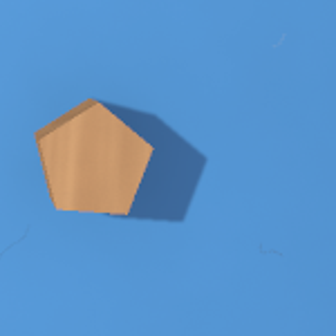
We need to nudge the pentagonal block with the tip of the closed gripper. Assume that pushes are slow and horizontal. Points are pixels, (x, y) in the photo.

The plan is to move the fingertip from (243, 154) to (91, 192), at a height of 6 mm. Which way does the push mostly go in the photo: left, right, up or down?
left

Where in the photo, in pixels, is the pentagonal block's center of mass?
(90, 158)

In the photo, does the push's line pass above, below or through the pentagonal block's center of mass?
Below it

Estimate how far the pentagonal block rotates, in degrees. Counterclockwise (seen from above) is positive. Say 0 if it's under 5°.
-24
